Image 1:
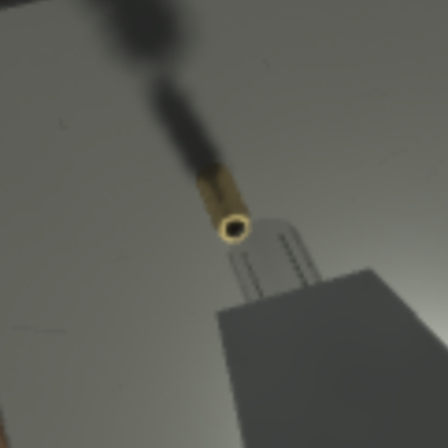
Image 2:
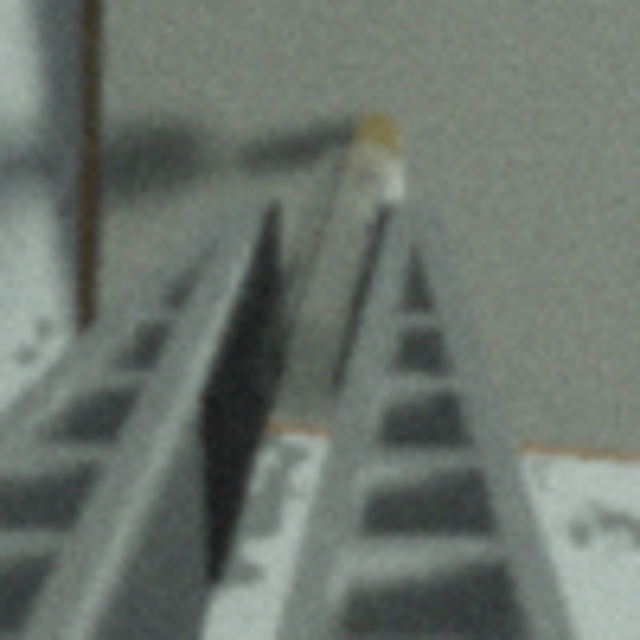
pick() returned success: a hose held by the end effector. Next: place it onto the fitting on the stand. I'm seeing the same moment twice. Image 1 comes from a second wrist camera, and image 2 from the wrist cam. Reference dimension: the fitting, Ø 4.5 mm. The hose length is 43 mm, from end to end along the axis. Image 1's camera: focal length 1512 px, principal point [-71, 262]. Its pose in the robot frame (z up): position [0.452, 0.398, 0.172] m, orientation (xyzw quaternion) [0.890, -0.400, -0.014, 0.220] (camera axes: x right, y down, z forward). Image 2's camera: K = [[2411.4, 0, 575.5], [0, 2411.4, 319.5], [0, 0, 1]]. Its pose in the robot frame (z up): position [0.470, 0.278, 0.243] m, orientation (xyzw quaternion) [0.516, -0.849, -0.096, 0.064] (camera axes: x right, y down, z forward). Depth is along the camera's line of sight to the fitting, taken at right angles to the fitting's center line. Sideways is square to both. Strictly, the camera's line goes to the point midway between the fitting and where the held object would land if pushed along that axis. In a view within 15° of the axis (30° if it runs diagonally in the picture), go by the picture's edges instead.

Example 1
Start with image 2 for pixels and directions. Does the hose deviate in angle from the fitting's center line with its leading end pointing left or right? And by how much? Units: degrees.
0 deg
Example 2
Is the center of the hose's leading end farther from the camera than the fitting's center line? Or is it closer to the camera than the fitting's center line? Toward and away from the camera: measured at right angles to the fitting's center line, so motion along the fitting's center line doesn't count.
closer
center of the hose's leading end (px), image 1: [265, 250]
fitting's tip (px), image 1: [235, 228]
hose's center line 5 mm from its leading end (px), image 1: [274, 270]
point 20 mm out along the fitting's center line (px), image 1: [271, 312]
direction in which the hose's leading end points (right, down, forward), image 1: [0.00, -0.44, 0.90]
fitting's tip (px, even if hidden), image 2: [365, 179]
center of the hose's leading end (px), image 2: [359, 181]
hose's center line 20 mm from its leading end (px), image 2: [338, 261]
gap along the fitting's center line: 6.8 mm
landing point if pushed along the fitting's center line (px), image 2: [365, 158]
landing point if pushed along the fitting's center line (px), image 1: [253, 224]
